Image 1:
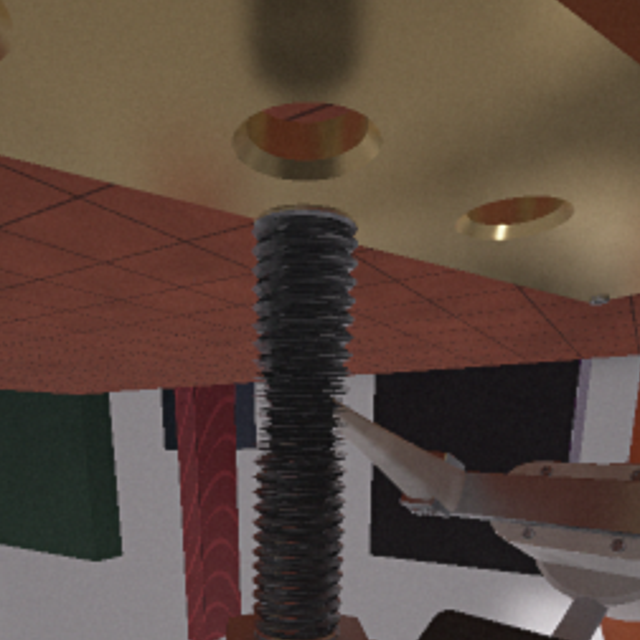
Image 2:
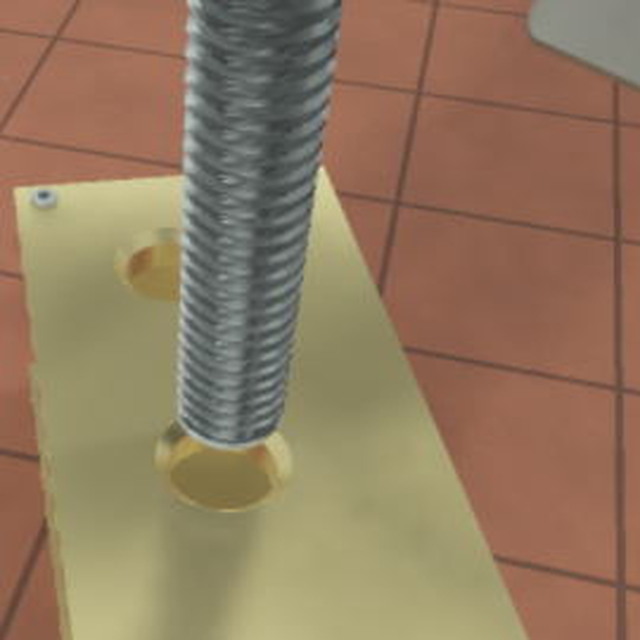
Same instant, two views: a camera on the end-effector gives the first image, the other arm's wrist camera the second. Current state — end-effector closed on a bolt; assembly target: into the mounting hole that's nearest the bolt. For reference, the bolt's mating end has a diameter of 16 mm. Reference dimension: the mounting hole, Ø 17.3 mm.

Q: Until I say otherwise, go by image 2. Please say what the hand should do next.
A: Tilt the bolt's back end 2.3° right, pivoting on its tip. Then push it straight in.
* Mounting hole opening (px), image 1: (306, 146)
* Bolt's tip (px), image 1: (305, 222)
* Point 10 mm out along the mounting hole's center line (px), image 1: (306, 225)
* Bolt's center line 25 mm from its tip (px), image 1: (301, 400)
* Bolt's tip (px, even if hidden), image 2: (229, 413)
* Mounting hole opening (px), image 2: (223, 458)
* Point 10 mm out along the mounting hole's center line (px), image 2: (230, 413)
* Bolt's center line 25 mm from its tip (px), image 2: (241, 273)
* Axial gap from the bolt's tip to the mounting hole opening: 9.7 mm
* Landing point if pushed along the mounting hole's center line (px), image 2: (223, 458)
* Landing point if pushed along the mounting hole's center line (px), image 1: (305, 146)
